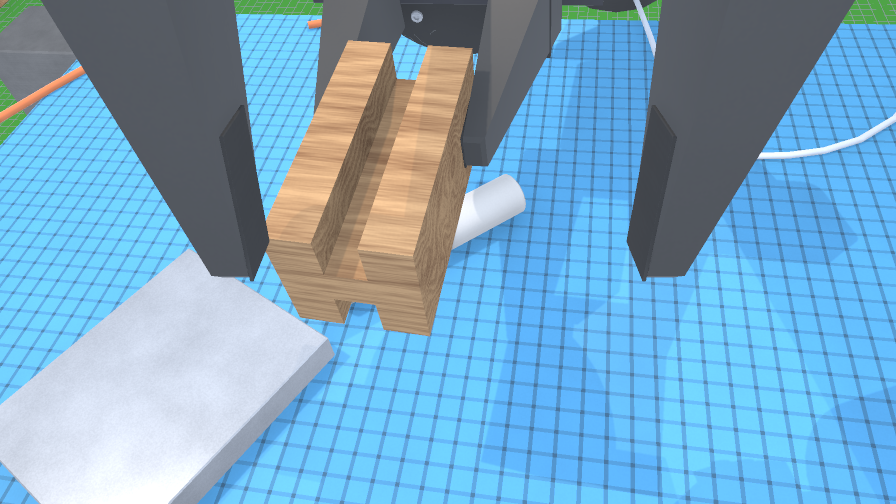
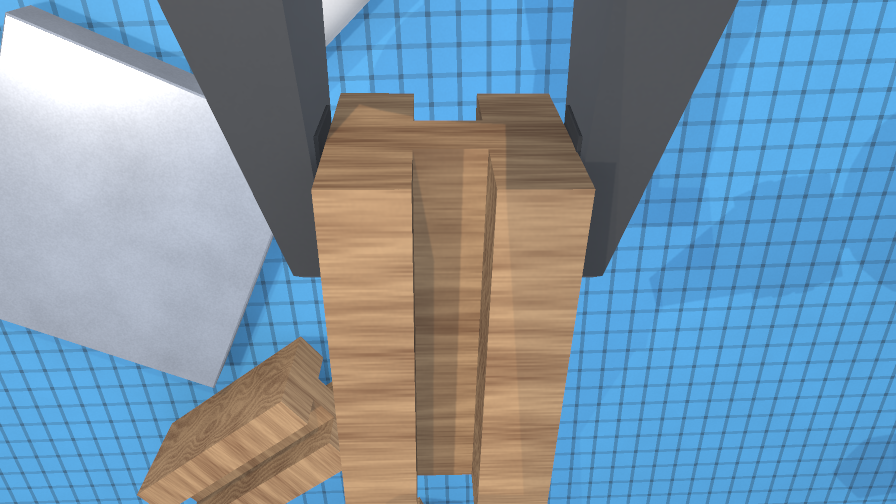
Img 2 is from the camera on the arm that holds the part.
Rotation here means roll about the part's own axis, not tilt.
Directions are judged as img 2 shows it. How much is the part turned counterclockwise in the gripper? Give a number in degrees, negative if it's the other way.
2
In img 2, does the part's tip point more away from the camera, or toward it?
away
